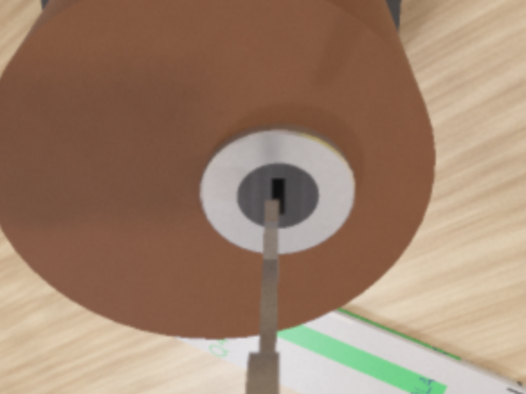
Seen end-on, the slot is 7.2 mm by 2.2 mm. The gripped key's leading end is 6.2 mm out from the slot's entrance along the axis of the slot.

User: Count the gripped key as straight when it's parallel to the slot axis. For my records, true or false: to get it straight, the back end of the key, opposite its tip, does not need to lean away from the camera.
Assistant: False
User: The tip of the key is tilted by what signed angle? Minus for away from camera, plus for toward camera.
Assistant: -7°
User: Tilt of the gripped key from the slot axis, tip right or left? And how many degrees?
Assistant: Right, 2 degrees
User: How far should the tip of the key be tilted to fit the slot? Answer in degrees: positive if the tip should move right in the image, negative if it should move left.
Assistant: -2°
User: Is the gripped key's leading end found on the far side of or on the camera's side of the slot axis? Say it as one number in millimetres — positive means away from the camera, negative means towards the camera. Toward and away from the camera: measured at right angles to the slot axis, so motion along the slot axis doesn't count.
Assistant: -3
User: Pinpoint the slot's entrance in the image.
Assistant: [278, 196]
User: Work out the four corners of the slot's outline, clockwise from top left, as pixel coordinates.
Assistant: [270, 178], [285, 177], [285, 214], [271, 214]
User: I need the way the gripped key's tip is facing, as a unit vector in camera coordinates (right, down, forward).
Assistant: [0.00, -0.31, 0.95]
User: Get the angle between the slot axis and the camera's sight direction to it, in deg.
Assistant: 40 degrees
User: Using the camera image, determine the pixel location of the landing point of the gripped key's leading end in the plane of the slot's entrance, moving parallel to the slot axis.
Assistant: [271, 181]
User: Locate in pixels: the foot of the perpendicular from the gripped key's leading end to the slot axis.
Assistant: [278, 224]
